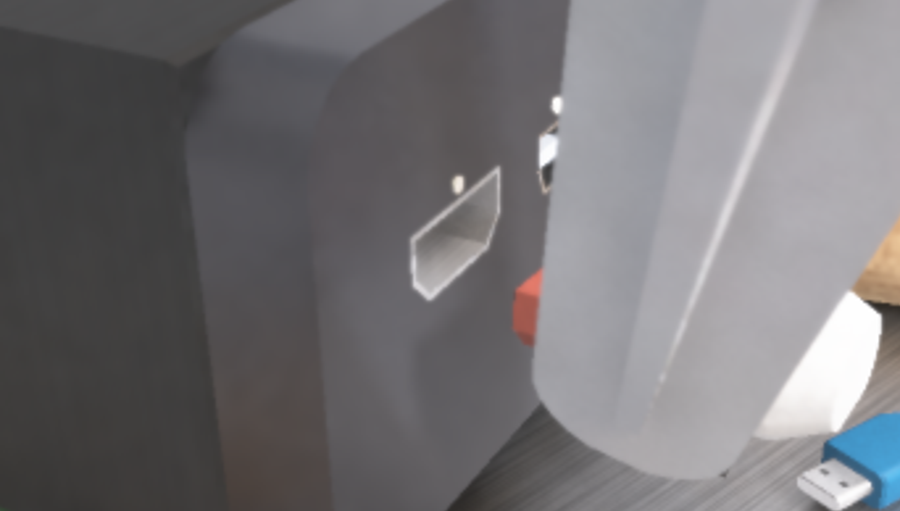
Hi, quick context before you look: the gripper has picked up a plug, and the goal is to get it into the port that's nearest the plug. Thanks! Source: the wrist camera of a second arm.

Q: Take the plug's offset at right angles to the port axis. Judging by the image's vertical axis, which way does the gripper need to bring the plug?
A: Up
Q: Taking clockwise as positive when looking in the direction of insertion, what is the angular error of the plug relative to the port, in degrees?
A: 4.8°
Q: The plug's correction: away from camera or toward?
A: Away from the camera.
